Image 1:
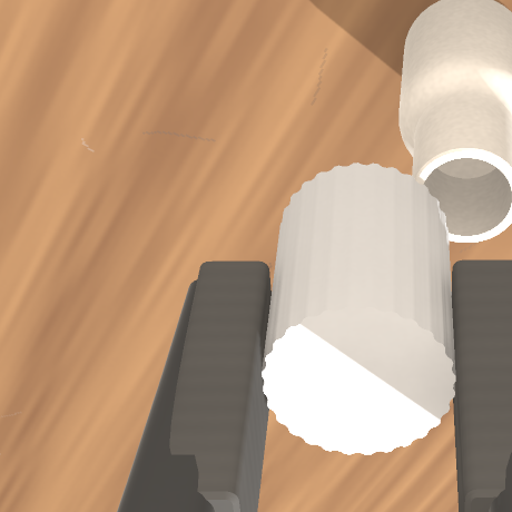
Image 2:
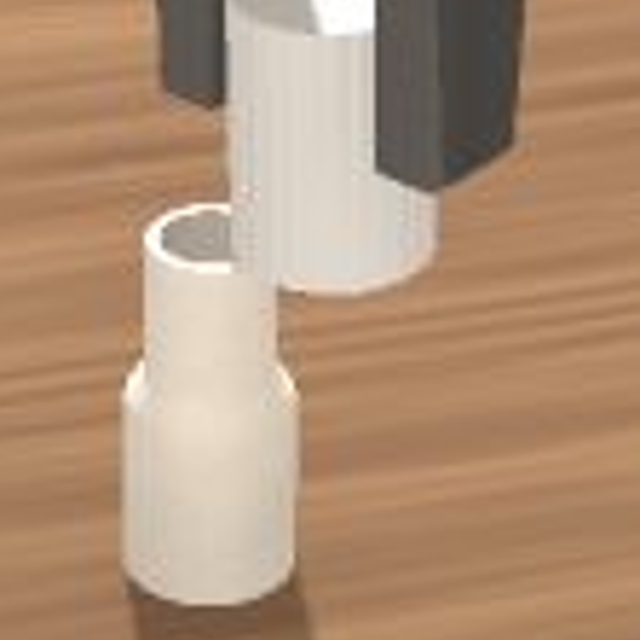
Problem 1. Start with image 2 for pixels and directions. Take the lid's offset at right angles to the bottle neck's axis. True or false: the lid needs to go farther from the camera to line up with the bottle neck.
True
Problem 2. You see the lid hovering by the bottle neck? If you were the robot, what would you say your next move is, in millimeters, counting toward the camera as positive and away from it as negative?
-5 mm
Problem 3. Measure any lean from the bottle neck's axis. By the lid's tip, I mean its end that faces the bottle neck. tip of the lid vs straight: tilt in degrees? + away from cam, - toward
-2°
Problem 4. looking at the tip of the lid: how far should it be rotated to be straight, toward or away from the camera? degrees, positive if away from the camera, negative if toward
+2°
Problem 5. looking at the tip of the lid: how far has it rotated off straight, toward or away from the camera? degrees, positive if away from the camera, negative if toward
-2°
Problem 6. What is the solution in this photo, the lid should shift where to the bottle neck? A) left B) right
A
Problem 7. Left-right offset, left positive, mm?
-12 mm
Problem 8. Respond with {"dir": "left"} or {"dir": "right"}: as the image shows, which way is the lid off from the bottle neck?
{"dir": "right"}
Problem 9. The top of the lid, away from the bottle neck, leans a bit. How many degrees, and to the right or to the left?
2° to the left
